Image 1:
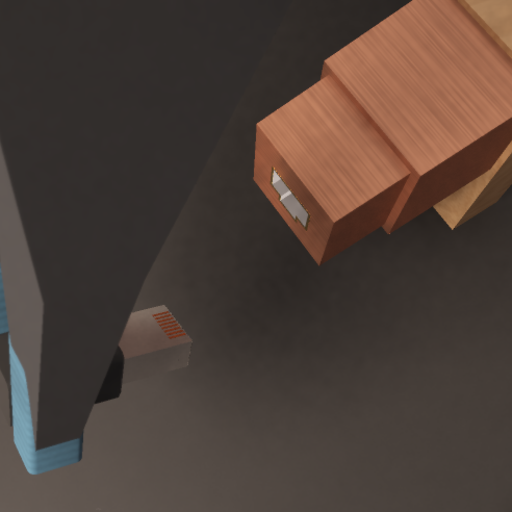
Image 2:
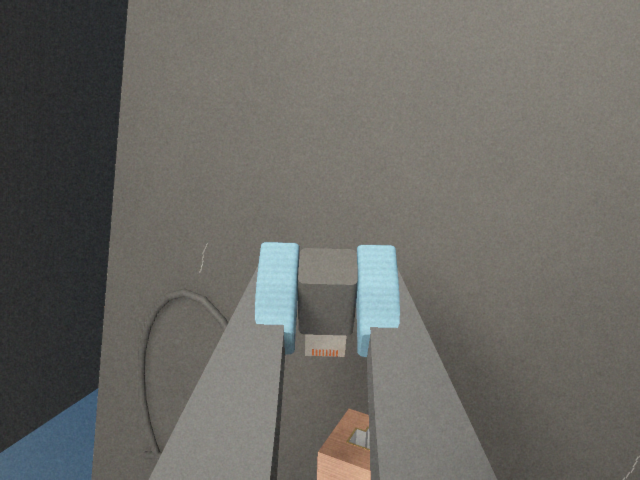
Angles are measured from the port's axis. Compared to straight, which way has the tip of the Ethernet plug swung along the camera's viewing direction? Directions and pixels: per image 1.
Away from the camera

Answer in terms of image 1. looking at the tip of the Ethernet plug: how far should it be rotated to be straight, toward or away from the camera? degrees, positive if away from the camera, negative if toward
-22°

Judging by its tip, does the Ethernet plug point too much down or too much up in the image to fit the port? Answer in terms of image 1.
down

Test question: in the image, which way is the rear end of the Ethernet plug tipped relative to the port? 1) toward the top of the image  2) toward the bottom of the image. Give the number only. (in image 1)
1

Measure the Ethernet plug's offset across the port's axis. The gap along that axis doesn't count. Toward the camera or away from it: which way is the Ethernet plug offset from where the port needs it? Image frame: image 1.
Toward

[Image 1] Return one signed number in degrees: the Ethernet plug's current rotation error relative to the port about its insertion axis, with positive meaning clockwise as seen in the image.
-25

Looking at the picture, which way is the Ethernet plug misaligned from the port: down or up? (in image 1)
Down

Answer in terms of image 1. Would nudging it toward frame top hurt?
No
